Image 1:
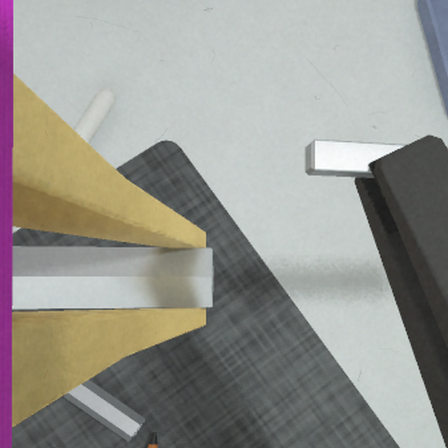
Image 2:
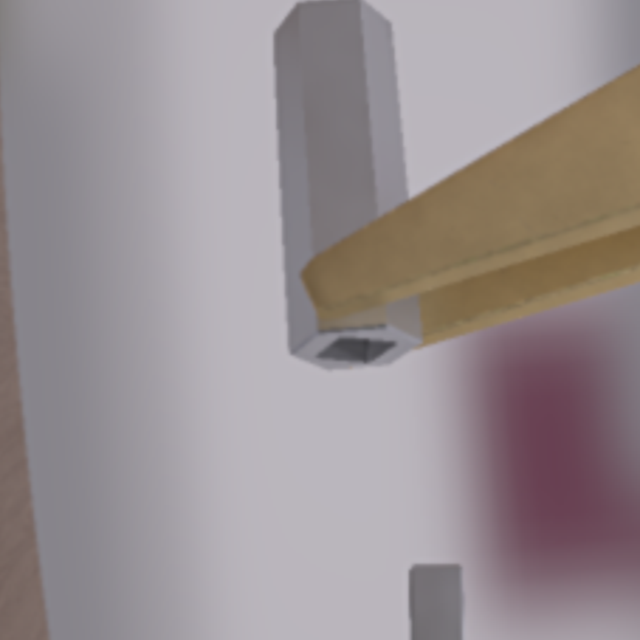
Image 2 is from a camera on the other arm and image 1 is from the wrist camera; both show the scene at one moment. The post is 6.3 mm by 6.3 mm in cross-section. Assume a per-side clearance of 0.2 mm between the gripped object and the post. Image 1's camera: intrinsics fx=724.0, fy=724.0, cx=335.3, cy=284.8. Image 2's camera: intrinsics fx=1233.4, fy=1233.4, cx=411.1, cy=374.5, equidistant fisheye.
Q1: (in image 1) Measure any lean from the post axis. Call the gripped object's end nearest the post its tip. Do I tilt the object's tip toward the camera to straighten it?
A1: No.
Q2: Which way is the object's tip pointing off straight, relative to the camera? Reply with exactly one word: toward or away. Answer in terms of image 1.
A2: toward
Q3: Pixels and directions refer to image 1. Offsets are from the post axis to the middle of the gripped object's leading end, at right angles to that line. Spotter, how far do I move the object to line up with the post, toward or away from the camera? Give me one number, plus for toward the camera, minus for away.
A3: +5.0 mm
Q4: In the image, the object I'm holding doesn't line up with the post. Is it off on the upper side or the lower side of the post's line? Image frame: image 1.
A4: lower
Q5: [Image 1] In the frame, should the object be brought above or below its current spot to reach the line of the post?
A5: Above
